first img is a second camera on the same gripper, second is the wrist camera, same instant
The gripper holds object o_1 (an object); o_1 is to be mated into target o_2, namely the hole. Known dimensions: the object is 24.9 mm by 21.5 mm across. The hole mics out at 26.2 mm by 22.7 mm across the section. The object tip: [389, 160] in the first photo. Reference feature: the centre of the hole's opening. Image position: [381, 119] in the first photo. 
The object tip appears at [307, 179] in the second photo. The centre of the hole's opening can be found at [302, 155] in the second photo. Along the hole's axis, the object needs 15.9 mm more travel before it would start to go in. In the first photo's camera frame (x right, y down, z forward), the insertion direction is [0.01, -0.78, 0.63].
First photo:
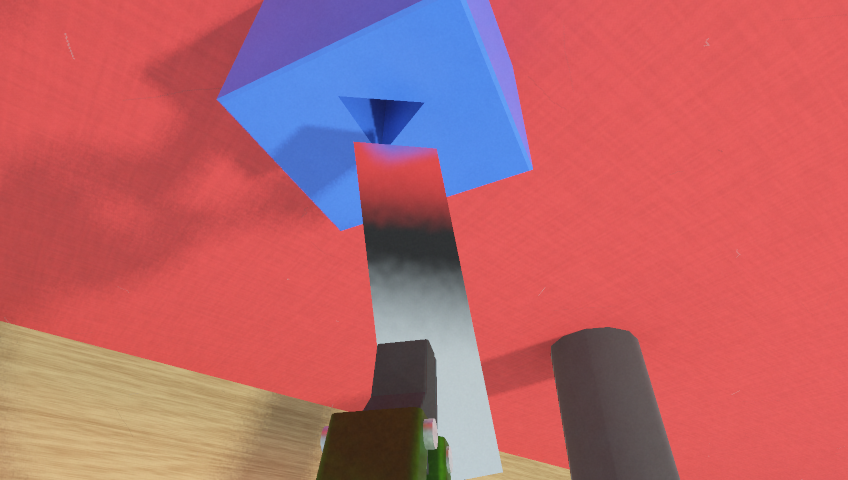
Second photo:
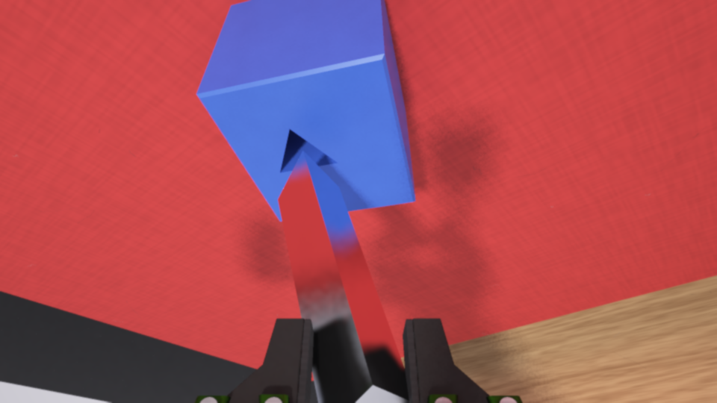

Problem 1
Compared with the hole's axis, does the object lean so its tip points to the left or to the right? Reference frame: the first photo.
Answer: Left
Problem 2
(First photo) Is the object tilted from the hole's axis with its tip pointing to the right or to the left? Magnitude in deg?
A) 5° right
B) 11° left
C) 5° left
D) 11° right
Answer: B
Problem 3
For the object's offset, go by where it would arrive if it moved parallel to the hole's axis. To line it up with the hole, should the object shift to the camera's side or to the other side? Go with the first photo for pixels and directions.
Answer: the camera's side
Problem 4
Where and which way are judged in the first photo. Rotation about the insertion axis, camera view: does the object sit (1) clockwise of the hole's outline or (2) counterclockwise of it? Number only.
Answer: 1
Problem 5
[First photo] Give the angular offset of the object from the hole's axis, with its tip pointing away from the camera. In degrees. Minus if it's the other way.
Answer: -13
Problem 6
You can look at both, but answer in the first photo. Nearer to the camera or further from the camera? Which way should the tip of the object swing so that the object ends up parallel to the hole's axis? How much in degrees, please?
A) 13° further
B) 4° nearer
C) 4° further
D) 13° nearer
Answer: A
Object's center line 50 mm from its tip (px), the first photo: [414, 321]
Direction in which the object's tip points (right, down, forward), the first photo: [-0.16, -0.89, 0.42]
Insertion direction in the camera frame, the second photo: [0.00, -0.78, 0.63]
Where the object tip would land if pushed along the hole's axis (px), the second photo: [309, 150]
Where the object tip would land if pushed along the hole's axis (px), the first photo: [392, 126]
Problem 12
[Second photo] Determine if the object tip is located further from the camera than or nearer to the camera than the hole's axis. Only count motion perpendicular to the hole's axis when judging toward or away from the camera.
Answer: Nearer
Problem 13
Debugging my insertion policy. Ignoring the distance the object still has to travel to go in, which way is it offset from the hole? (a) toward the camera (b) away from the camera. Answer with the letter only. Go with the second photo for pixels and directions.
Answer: a
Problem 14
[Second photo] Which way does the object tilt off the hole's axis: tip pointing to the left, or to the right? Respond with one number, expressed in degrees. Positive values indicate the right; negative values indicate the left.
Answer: -14
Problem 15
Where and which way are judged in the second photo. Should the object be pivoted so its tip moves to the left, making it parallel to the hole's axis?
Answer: No
